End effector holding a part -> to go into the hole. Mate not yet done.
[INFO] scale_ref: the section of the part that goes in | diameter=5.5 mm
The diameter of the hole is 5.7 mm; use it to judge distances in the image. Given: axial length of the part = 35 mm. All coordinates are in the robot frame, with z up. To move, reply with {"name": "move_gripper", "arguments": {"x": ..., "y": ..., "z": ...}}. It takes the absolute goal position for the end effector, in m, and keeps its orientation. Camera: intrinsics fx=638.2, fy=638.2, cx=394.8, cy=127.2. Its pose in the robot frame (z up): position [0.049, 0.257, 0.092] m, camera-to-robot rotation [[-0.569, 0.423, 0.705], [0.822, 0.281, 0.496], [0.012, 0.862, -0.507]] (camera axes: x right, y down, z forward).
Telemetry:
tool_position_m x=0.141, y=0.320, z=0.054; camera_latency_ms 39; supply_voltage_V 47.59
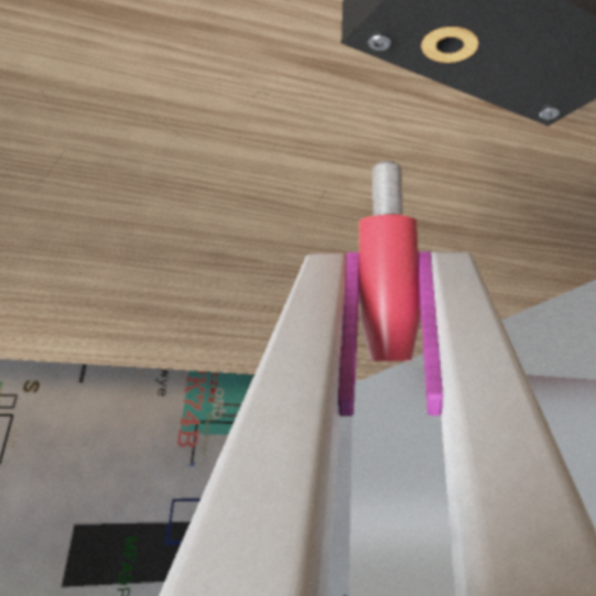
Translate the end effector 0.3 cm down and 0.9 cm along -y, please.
{"name": "move_gripper", "arguments": {"x": 0.141, "y": 0.311, "z": 0.051}}
